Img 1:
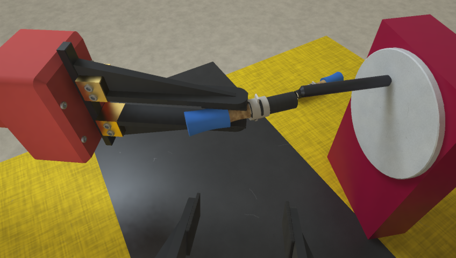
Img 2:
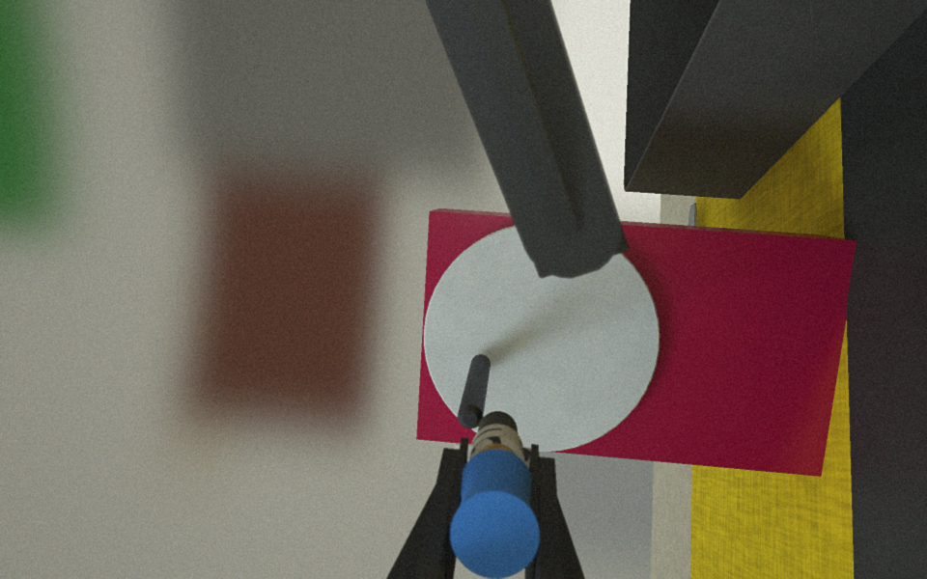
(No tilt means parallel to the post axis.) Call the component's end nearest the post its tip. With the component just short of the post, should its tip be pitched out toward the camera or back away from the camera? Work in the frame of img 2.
Out toward the camera
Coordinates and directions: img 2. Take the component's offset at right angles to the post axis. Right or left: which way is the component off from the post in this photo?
It's off to the right.
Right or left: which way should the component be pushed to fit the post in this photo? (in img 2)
It should be pushed to the left.
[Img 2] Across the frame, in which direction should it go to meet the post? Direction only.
left
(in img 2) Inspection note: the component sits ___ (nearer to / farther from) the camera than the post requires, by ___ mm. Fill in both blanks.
Farther from, 1.8 mm
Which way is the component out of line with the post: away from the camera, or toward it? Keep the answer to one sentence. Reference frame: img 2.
It is out of line away from the camera.
